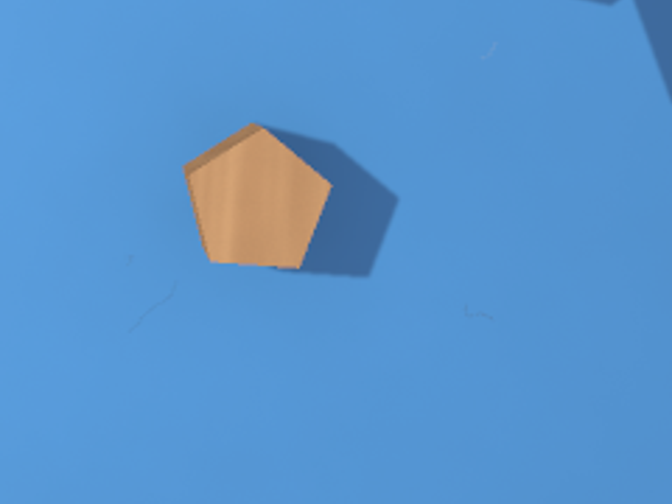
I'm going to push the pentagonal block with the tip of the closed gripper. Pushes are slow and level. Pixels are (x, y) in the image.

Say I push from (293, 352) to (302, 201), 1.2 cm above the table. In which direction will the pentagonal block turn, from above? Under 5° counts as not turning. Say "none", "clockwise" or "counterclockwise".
counterclockwise

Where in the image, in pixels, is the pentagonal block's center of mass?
(252, 197)

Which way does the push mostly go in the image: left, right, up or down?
up
